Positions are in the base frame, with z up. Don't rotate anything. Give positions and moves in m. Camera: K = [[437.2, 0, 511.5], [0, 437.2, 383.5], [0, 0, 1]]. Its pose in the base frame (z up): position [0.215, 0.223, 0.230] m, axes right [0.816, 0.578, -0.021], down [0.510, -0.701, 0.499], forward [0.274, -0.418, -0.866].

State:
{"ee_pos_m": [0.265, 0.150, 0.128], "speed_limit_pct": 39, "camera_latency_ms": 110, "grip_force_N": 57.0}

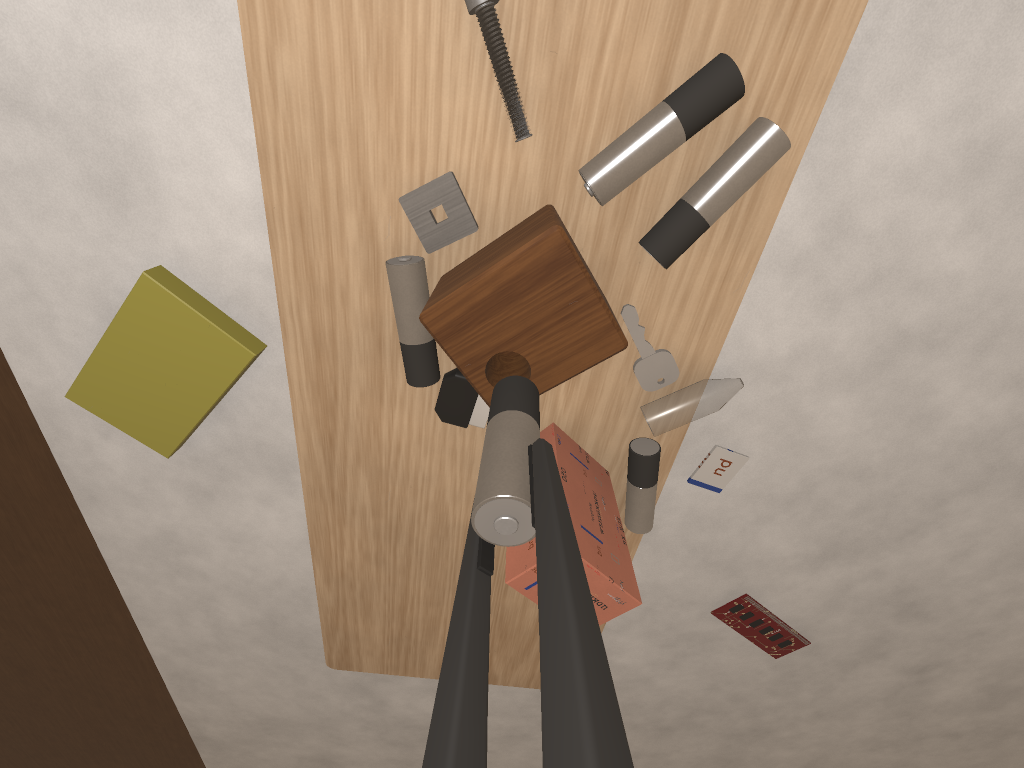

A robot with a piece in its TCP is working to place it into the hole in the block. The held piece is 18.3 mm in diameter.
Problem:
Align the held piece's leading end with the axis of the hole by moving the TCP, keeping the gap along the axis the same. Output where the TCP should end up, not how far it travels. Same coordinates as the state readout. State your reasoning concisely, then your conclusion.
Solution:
Now at [0.265, 0.150, 0.128]
Move by [-0.003, -0.002, 0.000]
x: 0.265 - 0.003 = 0.262
y: 0.150 - 0.002 = 0.148
z: 0.128 + 0.000 = 0.128
So: [0.262, 0.148, 0.128]
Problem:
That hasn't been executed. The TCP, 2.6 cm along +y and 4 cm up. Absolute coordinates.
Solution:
[0.265, 0.176, 0.168]
